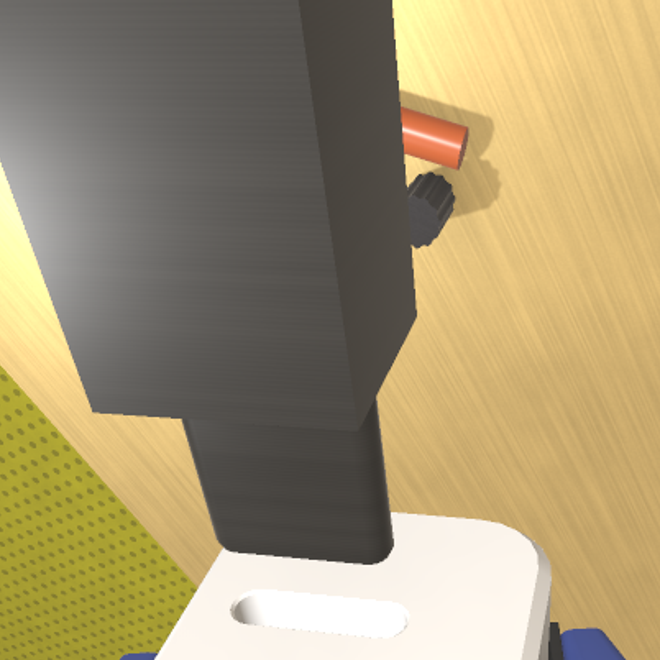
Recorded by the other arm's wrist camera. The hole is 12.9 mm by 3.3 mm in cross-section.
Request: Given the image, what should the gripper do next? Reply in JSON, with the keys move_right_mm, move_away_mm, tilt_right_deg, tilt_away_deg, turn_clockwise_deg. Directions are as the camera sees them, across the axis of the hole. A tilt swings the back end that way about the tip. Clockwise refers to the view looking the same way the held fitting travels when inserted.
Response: {"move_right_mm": 0.0, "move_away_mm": 0.0, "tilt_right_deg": 0, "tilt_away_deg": 0, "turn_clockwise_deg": 0}

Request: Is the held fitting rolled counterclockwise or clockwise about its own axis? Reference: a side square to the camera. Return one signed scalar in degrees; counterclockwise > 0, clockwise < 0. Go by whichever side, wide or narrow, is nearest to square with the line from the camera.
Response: -25
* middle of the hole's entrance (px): x=319, y=612
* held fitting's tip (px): x=305, y=546
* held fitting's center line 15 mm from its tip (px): x=262, y=336
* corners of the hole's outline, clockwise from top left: x=244, y=589, x=410, y=606, x=399, y=638, x=227, y=619
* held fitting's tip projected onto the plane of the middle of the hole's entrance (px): x=319, y=612
